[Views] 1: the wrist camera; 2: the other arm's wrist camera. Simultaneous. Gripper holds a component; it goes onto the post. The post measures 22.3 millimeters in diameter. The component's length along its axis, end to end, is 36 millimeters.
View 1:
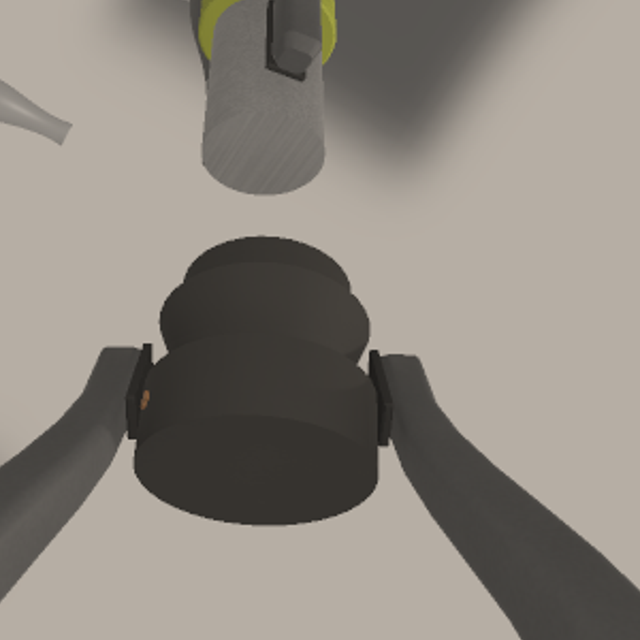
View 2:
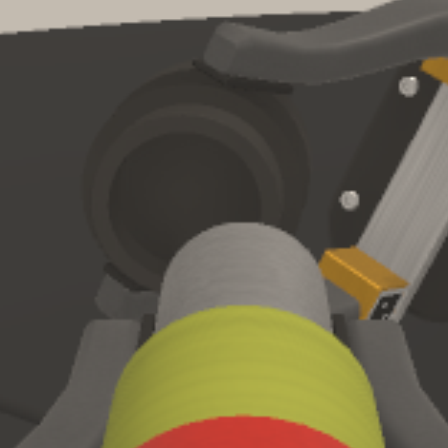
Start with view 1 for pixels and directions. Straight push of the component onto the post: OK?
No. Swing the component's back end 6° farther from the camera, pivoting on its leading end. Shift the component 1 mm left and 11 mm closer to the camera. Then slide it straight on.
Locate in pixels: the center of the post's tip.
(263, 156)
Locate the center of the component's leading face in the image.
(266, 292)
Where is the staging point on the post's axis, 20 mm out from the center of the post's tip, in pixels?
(260, 244)
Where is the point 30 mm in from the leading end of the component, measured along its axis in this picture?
(257, 443)
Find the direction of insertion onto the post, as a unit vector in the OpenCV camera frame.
[0.02, -0.88, 0.47]
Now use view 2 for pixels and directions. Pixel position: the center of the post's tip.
(243, 299)
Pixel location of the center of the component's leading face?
(184, 207)
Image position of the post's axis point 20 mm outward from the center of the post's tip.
(243, 247)
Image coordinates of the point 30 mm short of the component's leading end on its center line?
(206, 165)
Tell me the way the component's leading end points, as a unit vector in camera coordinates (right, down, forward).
[-0.08, 0.38, -0.92]
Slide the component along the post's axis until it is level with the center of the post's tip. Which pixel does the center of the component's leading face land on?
(175, 260)
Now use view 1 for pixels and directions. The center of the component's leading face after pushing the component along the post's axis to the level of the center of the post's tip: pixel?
(269, 193)
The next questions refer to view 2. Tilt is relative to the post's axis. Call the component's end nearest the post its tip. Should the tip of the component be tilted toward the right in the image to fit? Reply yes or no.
yes
